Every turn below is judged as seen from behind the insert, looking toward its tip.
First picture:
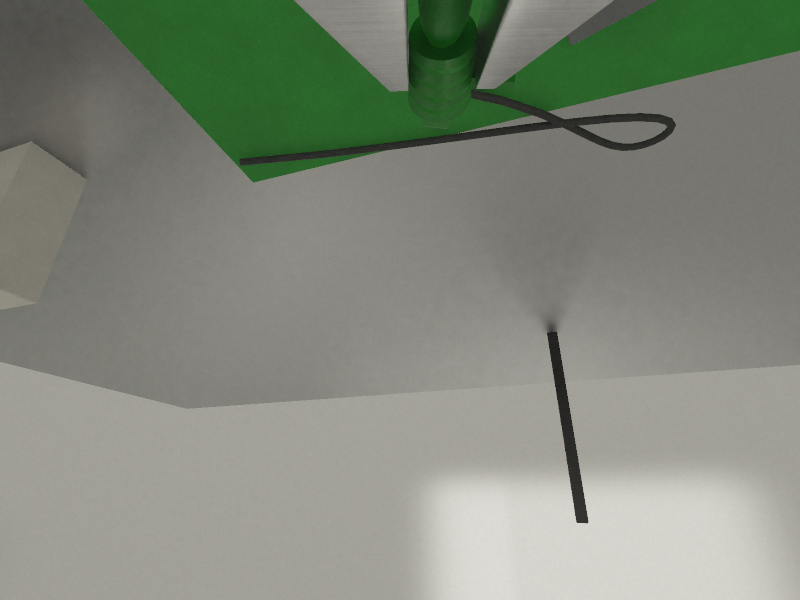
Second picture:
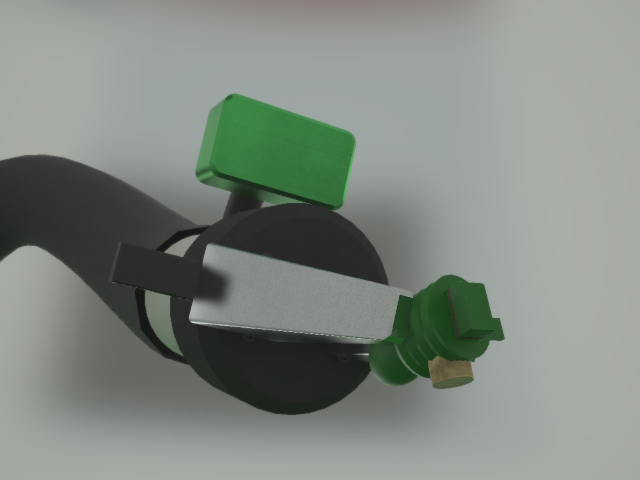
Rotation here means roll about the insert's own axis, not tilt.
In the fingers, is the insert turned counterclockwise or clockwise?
clockwise
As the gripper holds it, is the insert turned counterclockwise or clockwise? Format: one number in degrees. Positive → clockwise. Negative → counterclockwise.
11
